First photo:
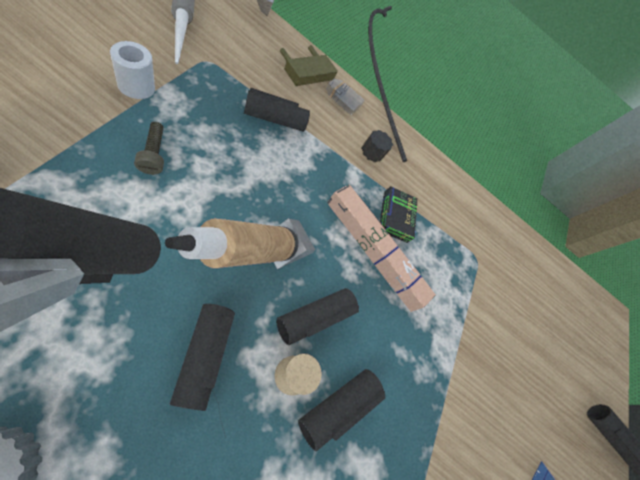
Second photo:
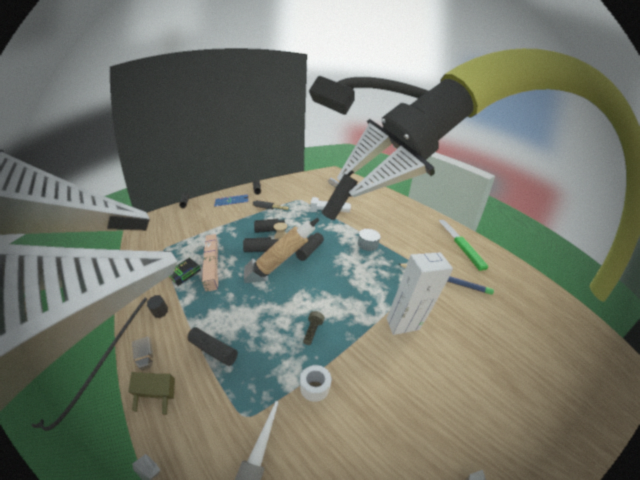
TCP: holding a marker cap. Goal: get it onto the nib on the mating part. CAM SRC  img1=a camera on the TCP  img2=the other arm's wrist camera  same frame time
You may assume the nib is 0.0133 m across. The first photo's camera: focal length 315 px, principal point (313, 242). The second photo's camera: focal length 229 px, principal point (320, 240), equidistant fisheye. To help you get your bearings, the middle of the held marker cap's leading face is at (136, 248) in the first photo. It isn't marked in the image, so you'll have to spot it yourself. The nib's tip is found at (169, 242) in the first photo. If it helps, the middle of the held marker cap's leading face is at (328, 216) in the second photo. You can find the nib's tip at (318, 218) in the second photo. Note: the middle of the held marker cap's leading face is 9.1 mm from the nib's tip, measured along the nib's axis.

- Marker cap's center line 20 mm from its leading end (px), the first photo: (91, 243)
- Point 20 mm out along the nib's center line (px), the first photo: (115, 242)
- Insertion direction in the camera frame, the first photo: [0.35, 0.01, 0.94]
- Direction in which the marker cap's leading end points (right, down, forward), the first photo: [0.04, 0.09, 0.99]
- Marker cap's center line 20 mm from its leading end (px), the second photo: (337, 200)
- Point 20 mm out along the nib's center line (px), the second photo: (332, 206)
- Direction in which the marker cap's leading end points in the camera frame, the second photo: [-0.49, 0.81, 0.32]
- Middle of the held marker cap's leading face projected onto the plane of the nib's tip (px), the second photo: (321, 221)
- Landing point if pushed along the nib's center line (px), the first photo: (159, 248)

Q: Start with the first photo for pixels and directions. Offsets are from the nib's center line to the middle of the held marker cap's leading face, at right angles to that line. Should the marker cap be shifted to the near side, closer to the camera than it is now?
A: Yes

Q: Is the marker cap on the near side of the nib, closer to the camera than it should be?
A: No

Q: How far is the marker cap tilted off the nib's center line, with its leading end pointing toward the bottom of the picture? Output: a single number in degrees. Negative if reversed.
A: 5

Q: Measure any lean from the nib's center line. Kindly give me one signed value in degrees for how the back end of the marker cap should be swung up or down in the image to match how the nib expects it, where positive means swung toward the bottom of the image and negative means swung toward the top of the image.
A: +5°

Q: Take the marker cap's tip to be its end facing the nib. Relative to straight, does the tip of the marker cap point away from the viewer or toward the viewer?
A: away

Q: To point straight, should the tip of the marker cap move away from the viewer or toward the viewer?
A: toward

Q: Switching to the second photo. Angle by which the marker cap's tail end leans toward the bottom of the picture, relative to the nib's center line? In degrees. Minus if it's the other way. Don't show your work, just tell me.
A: -18
